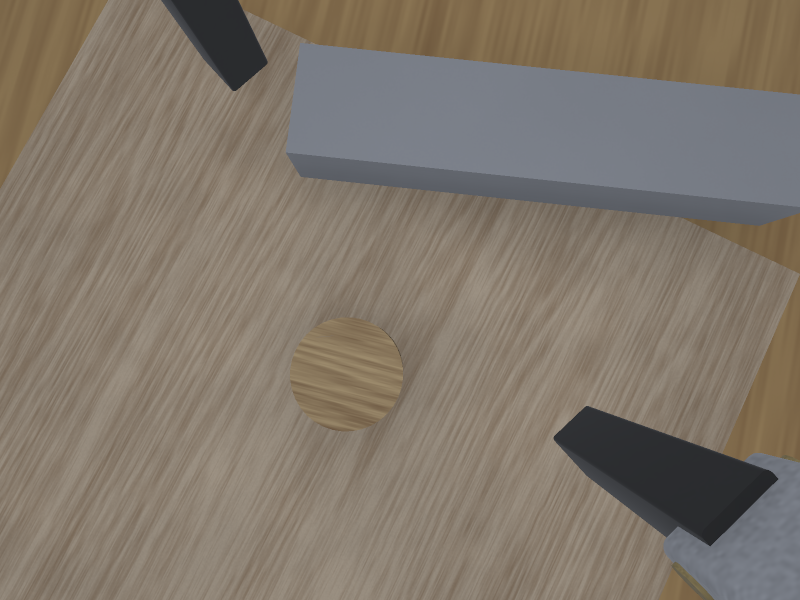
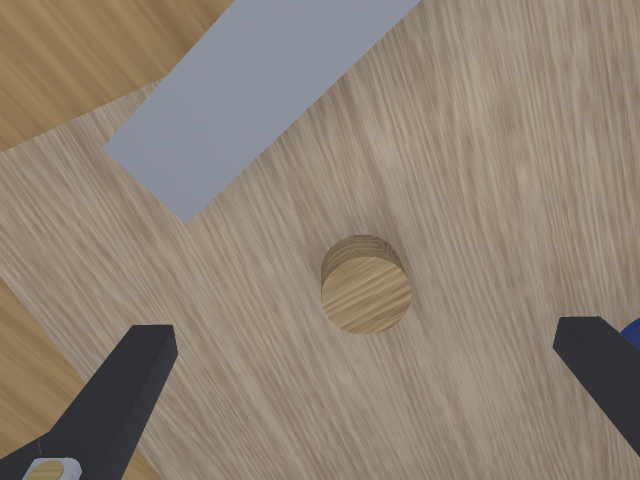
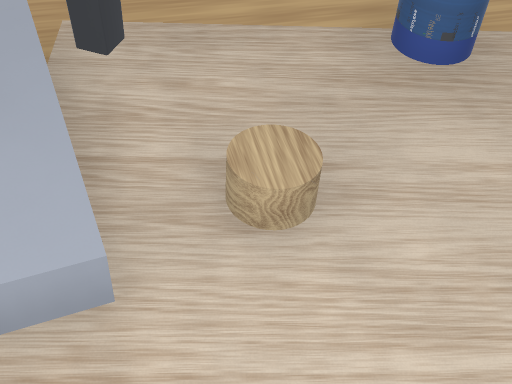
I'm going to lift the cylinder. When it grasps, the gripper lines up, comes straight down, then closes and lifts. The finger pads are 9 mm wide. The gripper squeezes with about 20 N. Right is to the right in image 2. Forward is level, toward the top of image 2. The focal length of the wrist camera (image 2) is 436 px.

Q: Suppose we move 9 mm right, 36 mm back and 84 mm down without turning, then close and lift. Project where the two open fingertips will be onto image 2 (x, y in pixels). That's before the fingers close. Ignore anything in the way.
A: (262, 292) and (464, 288)

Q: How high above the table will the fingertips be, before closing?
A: 15 mm

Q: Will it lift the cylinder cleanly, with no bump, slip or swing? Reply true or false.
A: true
